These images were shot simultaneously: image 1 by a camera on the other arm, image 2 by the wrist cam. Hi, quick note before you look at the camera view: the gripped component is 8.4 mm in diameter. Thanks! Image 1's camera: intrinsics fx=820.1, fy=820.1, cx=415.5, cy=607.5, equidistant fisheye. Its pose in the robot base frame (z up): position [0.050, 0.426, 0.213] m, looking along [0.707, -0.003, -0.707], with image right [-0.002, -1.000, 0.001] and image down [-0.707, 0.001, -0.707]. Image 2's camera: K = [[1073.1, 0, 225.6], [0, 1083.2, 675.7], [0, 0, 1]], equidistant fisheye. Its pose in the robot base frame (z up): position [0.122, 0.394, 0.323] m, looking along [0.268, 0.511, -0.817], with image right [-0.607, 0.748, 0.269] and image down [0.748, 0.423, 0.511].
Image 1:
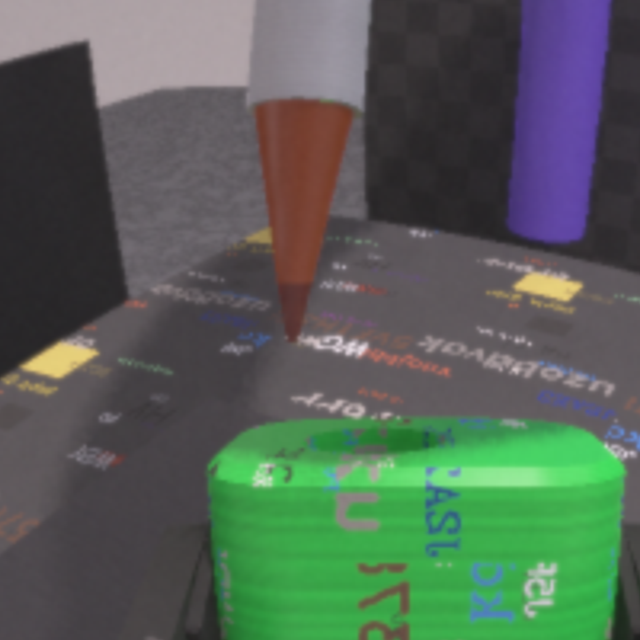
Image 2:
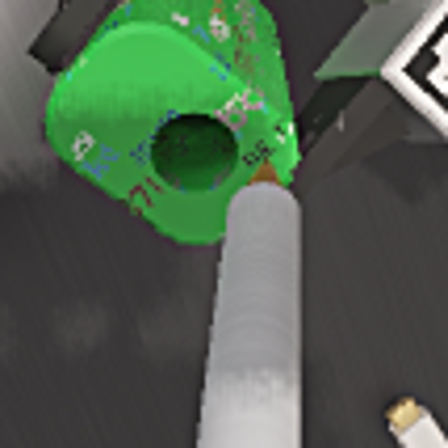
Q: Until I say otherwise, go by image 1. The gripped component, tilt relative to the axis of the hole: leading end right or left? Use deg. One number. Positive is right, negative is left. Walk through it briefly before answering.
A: Leading end at (292, 342)
20 mm back along its center line: (306, 78)
If it were straight, that would be at (290, 75)
The difference has a component of 16.2 px right
At about 13.94 px/mm, that's 16.2 / 13.94 = 1.2 mm
Its tail end leans asin(1.2 / 20) = 3° that way, so its leading end points left
Final answer: -3

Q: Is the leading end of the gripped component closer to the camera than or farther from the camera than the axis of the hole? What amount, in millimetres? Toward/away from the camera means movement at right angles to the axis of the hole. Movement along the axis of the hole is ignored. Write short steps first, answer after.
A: Image 1: leading end at (292, 342), hole at (374, 439)
Image 2: leading end at (267, 160), hole at (194, 153)
Let g be the gap along the axis, d the offset away from image 1's camera, and s the offset to the right in image 1
s ≈ -6.2 mm
In image 1 it looks 7.3 mm out along the axis: 0.98 g + 0.18 d + 0.01 s = 7.3
In image 2 it looks 0.6 mm out along the axis: 0.37 g + 0.77 d - 0.51 s = 0.6
Solving: g = 8.9 mm, d = -7.6 mm
Final answer: closer, 7.6 mm

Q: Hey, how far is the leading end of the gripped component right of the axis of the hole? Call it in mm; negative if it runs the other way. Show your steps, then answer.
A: Leading end at (292, 342), hole at (374, 439)
Gap along the axis ≈ 8.9 mm
Pushed straight in, it lands at (296, 460)
Its miss has a component of 78.2 px left
Scale that way ≈ 12.58 px/mm
Offset = 78.2 / 12.58 = 6.2 mm
Final answer: -6.2
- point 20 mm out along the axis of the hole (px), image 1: (372, 201)
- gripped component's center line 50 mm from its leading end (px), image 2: (253, 365)
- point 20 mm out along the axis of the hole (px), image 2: (192, 213)
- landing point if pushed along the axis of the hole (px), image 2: (264, 136)
